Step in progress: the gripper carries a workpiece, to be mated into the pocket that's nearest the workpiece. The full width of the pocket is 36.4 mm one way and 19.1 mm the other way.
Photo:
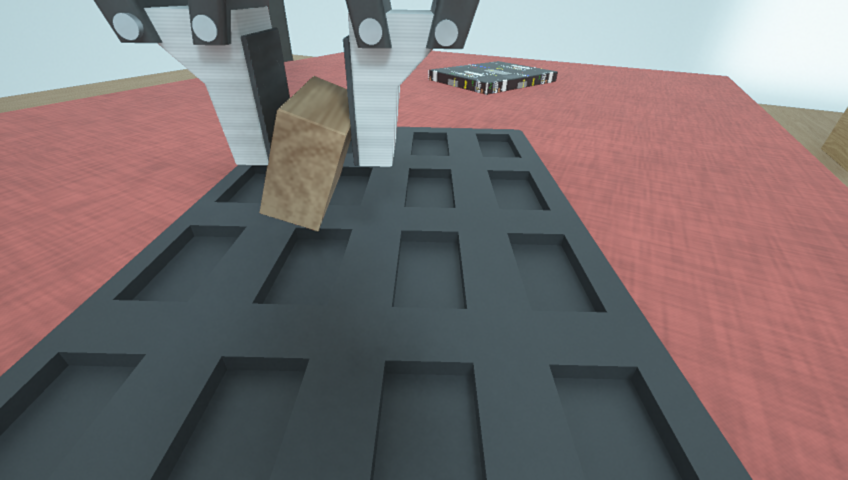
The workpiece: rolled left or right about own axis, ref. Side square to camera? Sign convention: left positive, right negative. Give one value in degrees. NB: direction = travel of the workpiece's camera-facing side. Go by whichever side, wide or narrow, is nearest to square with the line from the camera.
7
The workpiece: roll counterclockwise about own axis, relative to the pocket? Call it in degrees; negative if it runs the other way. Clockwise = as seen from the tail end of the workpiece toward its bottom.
2
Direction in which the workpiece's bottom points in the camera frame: [-0.38, 0.75, 0.54]
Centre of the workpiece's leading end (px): (304, 192)
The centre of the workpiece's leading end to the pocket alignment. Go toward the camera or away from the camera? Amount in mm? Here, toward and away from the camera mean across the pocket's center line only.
9.7 mm toward
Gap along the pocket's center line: 17.2 mm
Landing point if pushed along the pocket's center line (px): (313, 242)
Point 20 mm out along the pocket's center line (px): (297, 200)
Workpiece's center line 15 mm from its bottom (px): (316, 147)
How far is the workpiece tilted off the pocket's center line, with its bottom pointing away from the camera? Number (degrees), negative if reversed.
9
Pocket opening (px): (309, 261)
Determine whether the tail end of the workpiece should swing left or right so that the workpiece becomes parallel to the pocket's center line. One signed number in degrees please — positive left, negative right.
19
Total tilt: 21 deg
